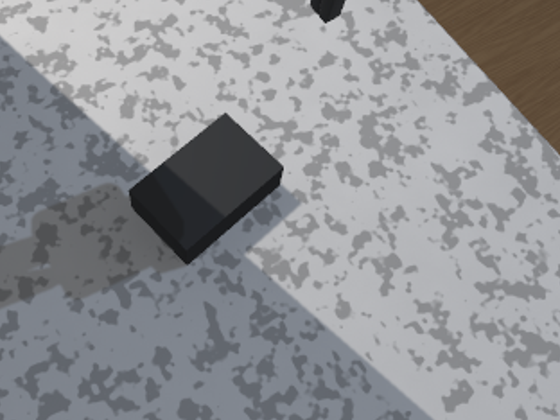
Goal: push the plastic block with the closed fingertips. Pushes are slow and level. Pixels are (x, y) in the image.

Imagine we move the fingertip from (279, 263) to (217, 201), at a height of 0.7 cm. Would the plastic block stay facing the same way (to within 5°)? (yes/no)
yes
